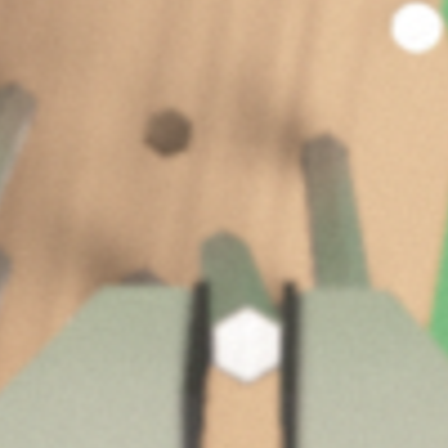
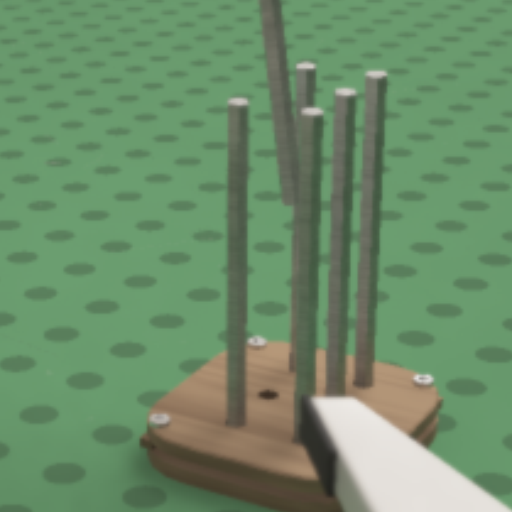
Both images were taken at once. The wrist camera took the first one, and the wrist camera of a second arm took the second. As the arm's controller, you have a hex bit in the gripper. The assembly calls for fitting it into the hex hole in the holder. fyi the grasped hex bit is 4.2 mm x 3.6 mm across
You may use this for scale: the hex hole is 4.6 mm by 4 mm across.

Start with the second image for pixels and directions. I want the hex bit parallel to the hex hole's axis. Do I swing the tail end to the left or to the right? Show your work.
Leading end at (292, 203)
30 mm back along its center line: (275, 48)
If it were straight, that would be at (295, 49)
The difference has a component of 20.8 px to the left
At about 5.51 px/mm, that's 20.8 / 5.51 = 3.8 mm
Its tail end leans asin(3.8 / 30) = 7° that way, so its leading end points to the right
Final answer: Right
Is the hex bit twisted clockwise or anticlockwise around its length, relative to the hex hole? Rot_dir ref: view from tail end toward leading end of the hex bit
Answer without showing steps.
Anticlockwise
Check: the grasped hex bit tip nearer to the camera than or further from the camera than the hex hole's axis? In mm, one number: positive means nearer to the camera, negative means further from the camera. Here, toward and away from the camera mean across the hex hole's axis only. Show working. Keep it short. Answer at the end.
Leading end at (292, 203), hex hole at (268, 394)
Gap along the axis ≈ 38.9 mm
Pushed straight in, it lands at (288, 386)
Its miss has a component of 9.0 px further from the camera
Scale that way ≈ 2.24 px/mm
Offset = 9.0 / 2.24 = 4.0 mm
Final answer: -4.0
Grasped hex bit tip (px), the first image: (223, 256)
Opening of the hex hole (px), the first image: (168, 132)
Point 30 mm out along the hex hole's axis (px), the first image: (158, 198)
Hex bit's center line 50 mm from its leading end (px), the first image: (238, 314)
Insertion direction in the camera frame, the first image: [-0.01, -0.15, 0.99]
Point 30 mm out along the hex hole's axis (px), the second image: (270, 254)
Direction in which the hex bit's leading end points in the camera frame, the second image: [0.16, 0.94, 0.31]
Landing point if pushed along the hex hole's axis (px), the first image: (226, 163)
